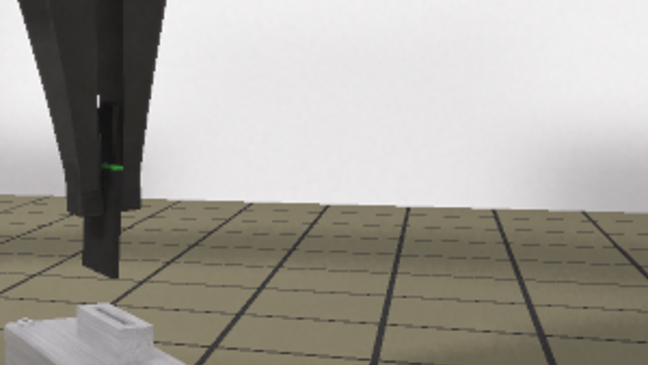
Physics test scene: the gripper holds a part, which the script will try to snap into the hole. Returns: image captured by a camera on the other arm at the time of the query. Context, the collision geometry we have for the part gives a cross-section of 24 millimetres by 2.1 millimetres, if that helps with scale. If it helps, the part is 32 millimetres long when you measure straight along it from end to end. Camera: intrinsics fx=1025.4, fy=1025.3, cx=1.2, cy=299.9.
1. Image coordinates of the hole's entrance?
(113, 315)

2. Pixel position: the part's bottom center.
(99, 272)

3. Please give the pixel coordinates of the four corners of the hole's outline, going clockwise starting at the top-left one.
(94, 307), (101, 306), (134, 324), (126, 324)

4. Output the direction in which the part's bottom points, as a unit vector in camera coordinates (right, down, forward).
[-0.02, 0.98, 0.20]

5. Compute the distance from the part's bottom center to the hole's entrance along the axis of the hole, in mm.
13

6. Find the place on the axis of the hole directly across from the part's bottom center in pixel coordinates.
(113, 272)

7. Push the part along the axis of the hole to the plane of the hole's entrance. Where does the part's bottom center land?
(99, 315)

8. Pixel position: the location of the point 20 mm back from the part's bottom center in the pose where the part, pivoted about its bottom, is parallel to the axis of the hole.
(99, 204)

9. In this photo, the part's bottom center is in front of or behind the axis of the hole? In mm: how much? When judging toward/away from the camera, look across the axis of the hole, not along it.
Unclear from this view: somewhere between 2 mm in front and 10 mm behind. A closer look or another angle would help.

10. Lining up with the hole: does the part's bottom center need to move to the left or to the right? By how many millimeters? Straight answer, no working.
4 mm right

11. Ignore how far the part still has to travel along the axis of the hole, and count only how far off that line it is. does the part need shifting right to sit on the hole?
yes
